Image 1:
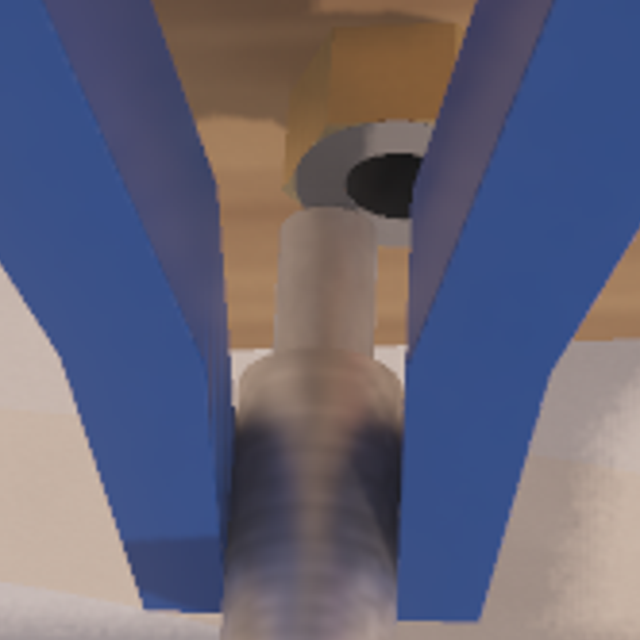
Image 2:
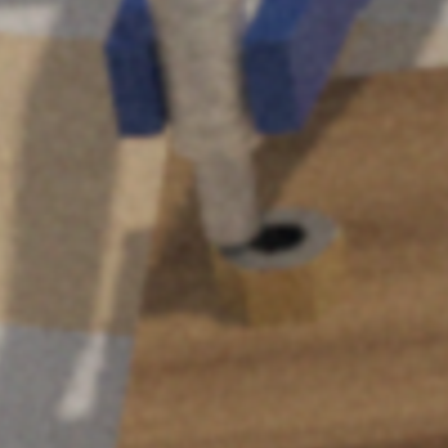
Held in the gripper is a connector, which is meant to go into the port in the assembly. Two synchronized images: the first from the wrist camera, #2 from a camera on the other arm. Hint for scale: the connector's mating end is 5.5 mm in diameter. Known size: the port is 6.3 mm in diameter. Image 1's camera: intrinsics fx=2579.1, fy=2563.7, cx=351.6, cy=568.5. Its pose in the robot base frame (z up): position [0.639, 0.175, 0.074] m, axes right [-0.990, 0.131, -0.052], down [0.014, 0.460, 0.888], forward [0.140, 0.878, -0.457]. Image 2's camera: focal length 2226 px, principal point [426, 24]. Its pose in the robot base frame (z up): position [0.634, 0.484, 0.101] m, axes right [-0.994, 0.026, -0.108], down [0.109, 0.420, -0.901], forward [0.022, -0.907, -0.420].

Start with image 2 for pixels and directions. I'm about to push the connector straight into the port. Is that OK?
Not yet. Shift the connector 4.2 mm right and 0.7 mm farther from the camera. Then guide it straight in.
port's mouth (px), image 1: [401, 186]
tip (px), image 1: [329, 222]
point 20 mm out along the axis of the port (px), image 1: [384, 500]
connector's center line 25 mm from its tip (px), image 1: [308, 623]
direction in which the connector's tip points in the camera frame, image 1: [0.04, -0.89, 0.46]
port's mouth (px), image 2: [277, 238]
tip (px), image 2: [233, 236]
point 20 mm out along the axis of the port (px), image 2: [248, 59]
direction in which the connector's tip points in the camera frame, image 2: [0.10, 0.90, 0.42]
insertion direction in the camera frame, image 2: [0.11, 0.90, 0.42]
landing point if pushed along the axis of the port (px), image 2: [236, 249]
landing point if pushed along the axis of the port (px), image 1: [331, 201]
